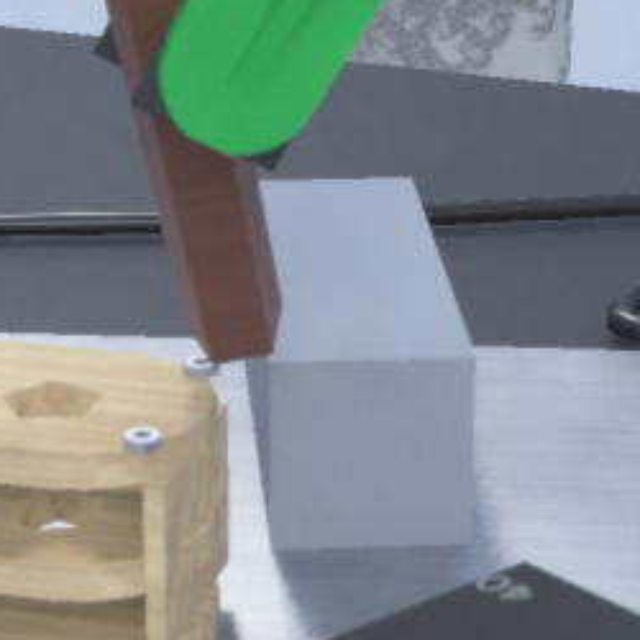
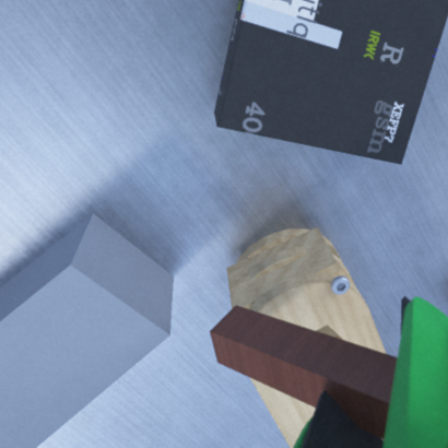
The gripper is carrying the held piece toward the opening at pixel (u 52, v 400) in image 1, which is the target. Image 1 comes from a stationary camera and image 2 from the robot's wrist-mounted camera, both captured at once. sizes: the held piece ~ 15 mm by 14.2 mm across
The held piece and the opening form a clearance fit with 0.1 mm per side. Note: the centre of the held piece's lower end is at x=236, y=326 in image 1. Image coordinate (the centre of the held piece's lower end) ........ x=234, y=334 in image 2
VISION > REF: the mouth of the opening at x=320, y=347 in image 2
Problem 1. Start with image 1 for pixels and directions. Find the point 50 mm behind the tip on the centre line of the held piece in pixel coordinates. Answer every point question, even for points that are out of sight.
x=187, y=108
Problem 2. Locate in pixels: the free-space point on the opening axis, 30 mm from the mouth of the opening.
x=44, y=207
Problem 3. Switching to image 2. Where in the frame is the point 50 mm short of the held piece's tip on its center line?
x=377, y=389
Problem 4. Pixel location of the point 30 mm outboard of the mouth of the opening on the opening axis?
x=347, y=420
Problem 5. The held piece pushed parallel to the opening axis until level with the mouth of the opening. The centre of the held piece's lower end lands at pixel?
x=232, y=318
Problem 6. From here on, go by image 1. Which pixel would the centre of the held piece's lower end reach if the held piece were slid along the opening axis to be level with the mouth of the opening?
x=237, y=371
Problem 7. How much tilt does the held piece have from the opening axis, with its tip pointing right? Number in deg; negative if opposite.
8
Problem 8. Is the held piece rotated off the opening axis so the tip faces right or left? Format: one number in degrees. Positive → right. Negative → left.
8
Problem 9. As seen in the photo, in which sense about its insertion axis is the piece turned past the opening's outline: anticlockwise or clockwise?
anticlockwise
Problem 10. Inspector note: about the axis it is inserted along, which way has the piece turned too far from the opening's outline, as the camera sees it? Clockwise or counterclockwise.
counterclockwise
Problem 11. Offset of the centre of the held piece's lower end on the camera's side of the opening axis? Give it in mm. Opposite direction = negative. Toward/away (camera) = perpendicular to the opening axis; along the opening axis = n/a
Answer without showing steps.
-10.1
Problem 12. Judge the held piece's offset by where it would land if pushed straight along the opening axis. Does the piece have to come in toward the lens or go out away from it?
in
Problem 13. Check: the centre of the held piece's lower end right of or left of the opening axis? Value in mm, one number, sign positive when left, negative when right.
-27.8
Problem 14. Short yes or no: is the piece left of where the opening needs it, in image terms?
No
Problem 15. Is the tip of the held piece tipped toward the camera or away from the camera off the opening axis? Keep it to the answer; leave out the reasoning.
away
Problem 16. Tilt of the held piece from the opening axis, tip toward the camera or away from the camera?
away
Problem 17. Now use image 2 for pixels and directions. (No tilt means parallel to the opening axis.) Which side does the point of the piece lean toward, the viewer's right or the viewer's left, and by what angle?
The viewer's left, 33°
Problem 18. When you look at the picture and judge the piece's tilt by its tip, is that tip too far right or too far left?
The tip is too far left.
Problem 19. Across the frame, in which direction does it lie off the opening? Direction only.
left
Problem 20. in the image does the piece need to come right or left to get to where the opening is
right
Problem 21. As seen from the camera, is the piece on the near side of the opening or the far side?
near
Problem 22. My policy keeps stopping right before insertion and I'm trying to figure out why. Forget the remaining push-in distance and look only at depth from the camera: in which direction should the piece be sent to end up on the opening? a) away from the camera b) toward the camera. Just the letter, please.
a
